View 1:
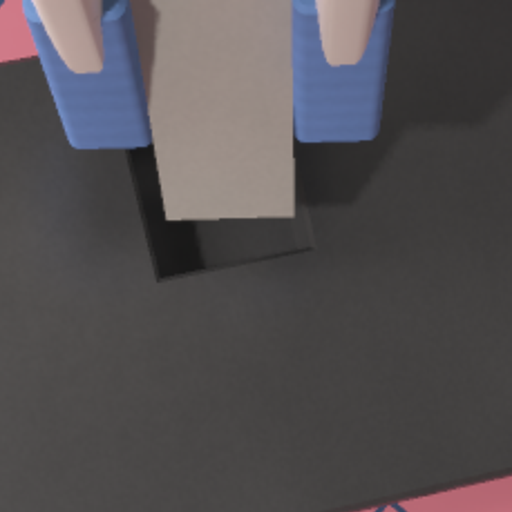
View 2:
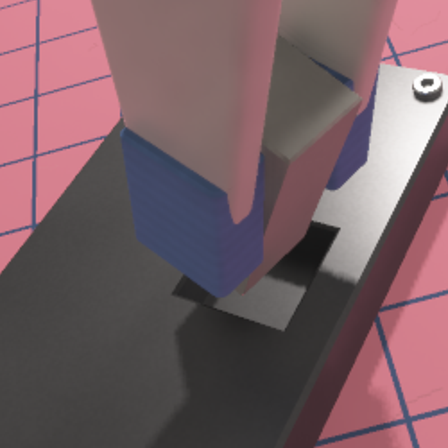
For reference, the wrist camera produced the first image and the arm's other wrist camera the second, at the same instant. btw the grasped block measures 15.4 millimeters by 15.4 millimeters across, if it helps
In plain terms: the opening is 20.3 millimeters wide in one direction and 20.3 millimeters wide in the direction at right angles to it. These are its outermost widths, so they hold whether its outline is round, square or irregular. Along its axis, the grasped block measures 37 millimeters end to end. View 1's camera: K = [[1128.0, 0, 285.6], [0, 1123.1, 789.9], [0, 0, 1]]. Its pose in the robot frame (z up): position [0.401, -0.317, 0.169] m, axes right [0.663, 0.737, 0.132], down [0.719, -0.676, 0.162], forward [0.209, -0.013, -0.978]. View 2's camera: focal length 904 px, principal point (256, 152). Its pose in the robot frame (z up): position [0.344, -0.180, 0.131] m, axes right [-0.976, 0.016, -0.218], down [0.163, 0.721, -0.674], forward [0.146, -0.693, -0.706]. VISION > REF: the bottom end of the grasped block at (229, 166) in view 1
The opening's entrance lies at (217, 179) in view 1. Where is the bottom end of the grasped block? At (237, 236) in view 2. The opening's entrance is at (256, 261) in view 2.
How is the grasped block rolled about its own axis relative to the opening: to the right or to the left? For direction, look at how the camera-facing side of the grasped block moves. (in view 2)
Left
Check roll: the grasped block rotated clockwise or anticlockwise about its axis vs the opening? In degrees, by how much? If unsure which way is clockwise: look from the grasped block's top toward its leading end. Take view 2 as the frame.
Clockwise, 13.4°
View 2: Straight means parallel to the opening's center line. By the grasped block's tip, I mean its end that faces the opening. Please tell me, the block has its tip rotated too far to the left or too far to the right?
Too far to the left.
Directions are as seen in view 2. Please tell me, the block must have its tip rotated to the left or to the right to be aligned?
To the right.
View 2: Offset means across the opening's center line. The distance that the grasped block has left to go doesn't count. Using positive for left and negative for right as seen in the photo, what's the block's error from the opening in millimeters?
+1.4 mm
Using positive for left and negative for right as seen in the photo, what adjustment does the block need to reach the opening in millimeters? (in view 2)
-1.4 mm
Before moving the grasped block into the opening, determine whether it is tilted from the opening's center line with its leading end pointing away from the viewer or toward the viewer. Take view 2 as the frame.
Away
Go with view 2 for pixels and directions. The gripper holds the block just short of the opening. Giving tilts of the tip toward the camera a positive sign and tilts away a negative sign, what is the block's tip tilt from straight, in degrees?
-15.1°
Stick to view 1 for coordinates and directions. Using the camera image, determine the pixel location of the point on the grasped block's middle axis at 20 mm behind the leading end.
(217, 22)
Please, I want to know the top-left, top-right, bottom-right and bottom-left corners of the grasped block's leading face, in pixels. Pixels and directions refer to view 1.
(170, 119), (288, 115), (290, 216), (170, 219)
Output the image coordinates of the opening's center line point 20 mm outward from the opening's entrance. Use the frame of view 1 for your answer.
(230, 113)
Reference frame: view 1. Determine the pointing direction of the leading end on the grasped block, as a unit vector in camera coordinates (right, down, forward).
[0.02, 0.22, 0.97]
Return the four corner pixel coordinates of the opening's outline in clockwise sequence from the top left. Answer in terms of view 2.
(233, 202), (336, 230), (283, 328), (175, 292)
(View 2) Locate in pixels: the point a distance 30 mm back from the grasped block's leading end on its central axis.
(271, 126)
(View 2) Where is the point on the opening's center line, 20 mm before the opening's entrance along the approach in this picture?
(227, 183)
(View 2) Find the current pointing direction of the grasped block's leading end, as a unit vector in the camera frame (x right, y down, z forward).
[-0.17, 0.57, 0.81]
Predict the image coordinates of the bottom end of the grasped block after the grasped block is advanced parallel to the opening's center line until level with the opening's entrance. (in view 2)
(247, 262)
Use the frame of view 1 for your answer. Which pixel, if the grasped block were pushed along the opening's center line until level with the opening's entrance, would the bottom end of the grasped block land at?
(225, 188)
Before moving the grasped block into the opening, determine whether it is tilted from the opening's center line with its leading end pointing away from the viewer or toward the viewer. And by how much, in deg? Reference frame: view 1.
Toward, 20.3°
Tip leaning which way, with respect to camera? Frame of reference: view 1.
Toward the camera.
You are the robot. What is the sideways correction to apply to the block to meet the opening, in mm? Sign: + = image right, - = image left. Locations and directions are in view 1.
-1.2 mm
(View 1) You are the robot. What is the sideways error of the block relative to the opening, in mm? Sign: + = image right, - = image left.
+1.2 mm
